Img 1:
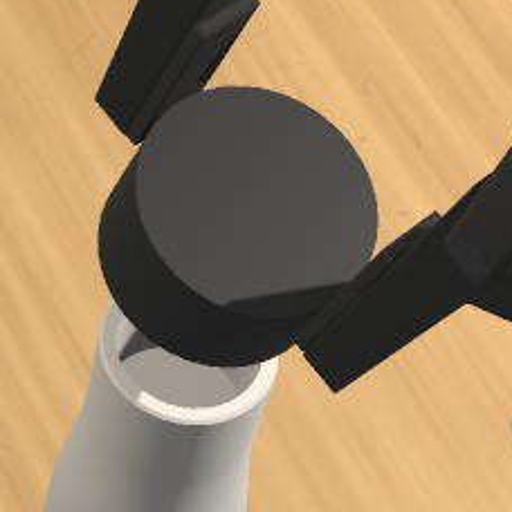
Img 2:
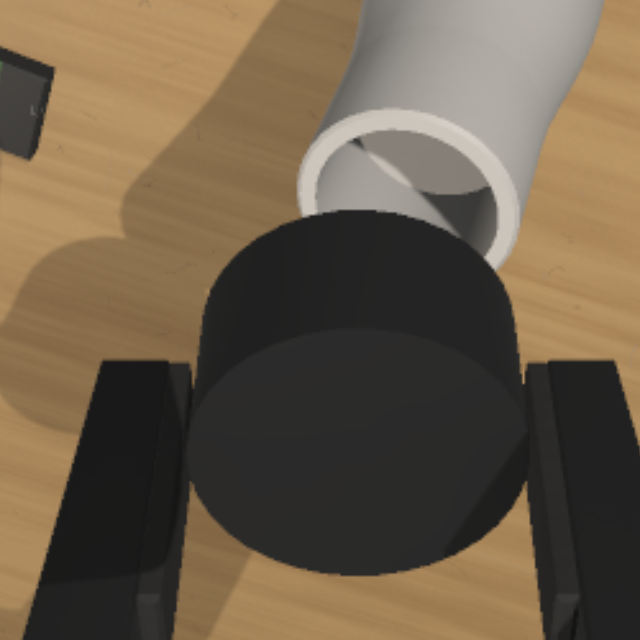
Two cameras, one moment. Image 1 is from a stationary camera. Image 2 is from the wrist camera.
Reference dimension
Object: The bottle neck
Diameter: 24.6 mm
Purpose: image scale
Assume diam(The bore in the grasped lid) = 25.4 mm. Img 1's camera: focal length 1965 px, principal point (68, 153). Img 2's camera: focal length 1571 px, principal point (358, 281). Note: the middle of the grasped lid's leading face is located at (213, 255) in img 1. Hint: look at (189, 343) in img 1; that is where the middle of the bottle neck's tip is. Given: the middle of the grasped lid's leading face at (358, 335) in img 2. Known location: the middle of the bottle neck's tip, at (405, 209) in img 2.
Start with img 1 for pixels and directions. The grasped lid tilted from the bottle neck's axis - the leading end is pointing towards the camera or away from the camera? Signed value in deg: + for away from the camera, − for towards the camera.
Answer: 7

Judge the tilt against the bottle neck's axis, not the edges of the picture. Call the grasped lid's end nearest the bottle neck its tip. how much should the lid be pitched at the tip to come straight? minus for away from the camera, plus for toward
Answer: +7°

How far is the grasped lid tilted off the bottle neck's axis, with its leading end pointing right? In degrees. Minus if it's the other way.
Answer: -11
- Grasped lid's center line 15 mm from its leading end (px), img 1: (252, 206)
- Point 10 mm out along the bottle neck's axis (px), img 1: (200, 303)
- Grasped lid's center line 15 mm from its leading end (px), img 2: (358, 443)
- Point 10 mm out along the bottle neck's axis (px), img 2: (385, 265)
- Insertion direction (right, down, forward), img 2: [0.24, -0.60, 0.76]
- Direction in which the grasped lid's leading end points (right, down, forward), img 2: [0.00, -0.62, 0.79]
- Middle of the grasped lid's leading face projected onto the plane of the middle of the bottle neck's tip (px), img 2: (405, 210)
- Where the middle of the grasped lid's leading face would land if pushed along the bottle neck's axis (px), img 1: (188, 343)
